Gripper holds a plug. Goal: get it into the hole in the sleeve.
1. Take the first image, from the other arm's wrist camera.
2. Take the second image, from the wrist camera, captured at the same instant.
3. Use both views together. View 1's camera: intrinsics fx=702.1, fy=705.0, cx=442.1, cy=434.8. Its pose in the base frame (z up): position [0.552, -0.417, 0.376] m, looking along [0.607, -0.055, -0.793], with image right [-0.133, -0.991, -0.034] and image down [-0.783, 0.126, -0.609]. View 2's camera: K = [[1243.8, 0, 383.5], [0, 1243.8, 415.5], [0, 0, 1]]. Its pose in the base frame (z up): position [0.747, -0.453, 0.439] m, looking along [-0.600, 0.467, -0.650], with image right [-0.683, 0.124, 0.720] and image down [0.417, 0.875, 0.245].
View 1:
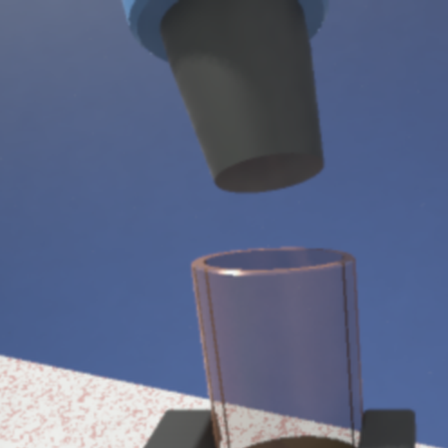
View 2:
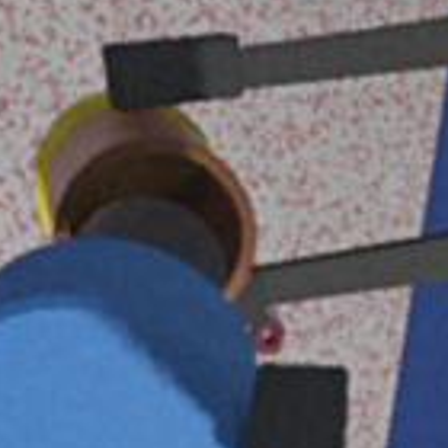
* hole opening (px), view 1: (275, 258)
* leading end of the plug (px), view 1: (270, 174)
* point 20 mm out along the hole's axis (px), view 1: (263, 134)
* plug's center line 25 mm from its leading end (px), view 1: (233, 24)
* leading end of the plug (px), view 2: (150, 264)
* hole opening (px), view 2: (157, 239)
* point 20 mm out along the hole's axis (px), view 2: (176, 272)
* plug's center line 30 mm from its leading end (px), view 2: (104, 392)
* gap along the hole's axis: 13.7 mm
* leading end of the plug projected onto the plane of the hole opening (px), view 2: (140, 241)
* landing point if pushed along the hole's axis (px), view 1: (277, 256)

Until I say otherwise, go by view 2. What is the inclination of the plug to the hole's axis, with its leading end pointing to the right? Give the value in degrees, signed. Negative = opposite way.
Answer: 16

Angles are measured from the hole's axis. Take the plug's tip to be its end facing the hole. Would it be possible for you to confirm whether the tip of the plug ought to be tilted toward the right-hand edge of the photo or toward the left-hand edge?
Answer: It ought to be tilted toward the left-hand edge.

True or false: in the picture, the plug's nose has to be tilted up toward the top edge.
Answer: False

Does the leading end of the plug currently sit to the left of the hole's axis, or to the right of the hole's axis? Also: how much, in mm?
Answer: left, 2.4 mm

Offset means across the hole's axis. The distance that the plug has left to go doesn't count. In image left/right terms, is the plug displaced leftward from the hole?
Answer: Yes
